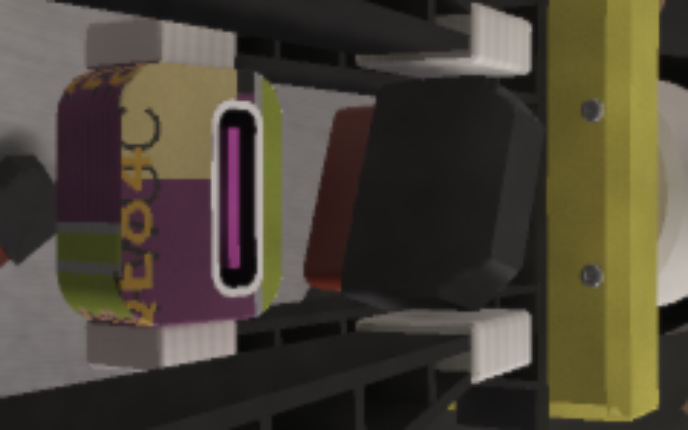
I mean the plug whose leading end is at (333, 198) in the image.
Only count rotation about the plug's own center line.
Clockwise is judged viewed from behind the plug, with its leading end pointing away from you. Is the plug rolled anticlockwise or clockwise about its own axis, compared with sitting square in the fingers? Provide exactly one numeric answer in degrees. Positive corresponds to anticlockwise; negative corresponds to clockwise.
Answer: -18
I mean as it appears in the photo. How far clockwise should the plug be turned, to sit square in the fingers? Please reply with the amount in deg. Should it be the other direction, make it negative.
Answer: -18
